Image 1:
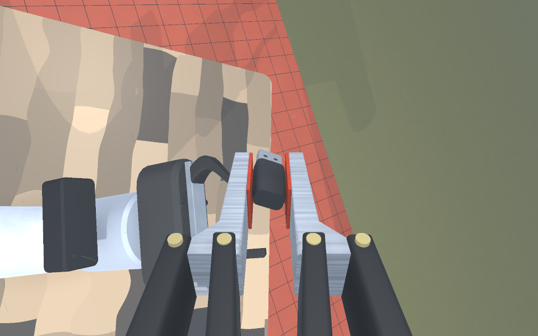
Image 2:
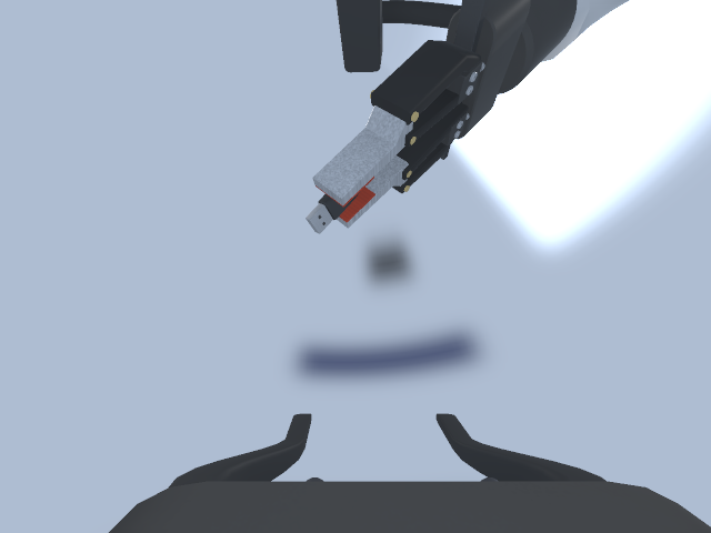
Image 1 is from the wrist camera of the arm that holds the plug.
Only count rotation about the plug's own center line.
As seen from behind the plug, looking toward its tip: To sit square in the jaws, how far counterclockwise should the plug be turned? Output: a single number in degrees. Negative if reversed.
21
